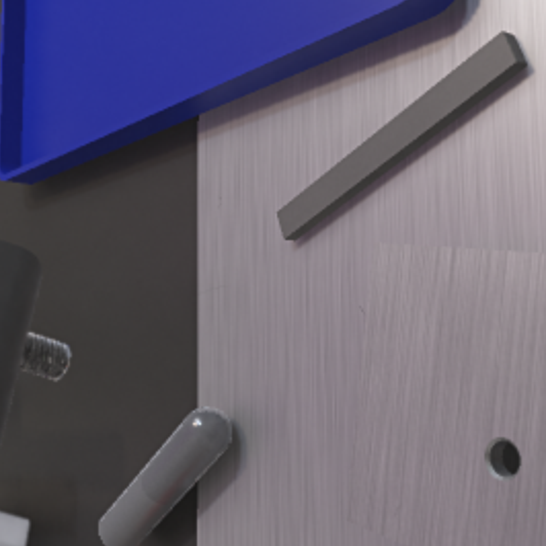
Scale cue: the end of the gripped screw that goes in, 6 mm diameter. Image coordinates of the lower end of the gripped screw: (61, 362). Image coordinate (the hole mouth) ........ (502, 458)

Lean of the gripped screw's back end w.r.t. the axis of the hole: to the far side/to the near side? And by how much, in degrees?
0°
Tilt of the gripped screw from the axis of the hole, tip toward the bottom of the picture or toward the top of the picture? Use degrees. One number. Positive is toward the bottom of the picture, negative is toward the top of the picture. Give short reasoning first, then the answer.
Tip at (61, 362)
10 mm back along its center line: (4, 343)
If it were straight, that would be at (1, 361)
The difference has a component of 17.2 px toward the top of the picture
At about 6.71 px/mm, that's 17.2 / 6.71 = 2.6 mm
Its back end leans asin(2.6 / 10) = 15° that way, so its tip points toward the bottom of the picture
Answer: 15
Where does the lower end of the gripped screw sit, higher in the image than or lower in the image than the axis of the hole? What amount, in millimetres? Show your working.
Tip at (61, 362), hole at (502, 458)
Gap along the axis ≈ 75.9 mm
Pushed straight in, it lands at (400, 372)
Its miss has a component of 86.2 px toward the top of the picture
Scale that way ≈ 5.44 px/mm
Offset = 86.2 / 5.44 = 15.8 mm
Answer: Higher, 15.8 mm
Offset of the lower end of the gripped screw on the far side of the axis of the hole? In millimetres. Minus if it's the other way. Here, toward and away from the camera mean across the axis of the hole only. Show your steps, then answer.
Tip at (61, 362), hole at (502, 458)
Gap along the axis ≈ 75.9 mm
Pushed straight in, it lands at (400, 372)
Its miss has a component of 96.6 px to the far side
Scale that way ≈ 4.3 px/mm
Offset = 96.6 / 4.3 = 22.5 mm
Answer: 22.5
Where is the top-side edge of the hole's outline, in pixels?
(501, 440)
